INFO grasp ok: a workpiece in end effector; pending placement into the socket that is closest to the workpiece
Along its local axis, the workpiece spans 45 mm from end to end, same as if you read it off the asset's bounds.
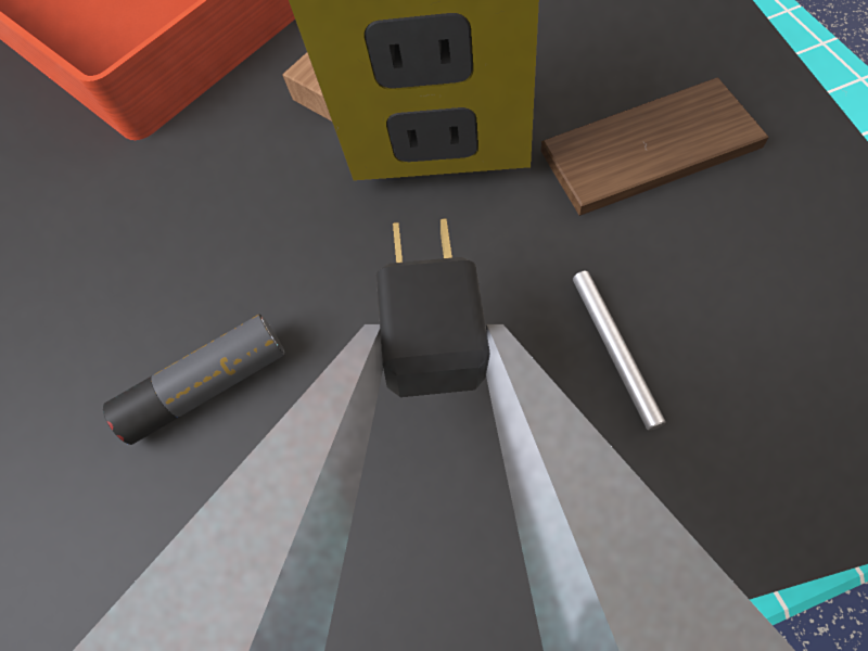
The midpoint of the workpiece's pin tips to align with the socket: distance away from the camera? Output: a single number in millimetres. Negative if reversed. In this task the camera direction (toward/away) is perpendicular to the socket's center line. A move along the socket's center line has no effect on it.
5.3
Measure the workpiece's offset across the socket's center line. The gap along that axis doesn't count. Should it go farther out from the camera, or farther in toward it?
Farther out from the camera, 5.3 mm.
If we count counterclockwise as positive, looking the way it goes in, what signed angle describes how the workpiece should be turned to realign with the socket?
6.4°
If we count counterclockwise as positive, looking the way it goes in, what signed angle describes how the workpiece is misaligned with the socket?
-6.4°
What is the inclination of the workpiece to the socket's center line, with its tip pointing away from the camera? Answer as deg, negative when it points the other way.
1.4
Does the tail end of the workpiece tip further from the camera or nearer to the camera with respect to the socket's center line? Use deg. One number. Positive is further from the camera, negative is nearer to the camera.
-1.4
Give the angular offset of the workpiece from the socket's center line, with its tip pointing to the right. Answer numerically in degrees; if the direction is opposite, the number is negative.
-6.0
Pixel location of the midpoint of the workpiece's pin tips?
(419, 227)
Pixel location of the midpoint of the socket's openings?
(433, 137)
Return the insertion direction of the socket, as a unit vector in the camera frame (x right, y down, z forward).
[0.00, -0.90, 0.44]
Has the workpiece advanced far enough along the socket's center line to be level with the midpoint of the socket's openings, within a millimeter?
no
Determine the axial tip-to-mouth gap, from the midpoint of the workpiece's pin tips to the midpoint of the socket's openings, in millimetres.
36.9 mm
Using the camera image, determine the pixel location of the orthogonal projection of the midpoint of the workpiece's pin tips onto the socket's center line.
(433, 238)
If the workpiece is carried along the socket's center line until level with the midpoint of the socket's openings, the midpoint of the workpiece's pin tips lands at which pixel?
(421, 124)
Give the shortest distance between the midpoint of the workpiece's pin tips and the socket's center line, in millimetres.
6.5 mm
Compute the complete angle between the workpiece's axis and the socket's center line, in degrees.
6.2°
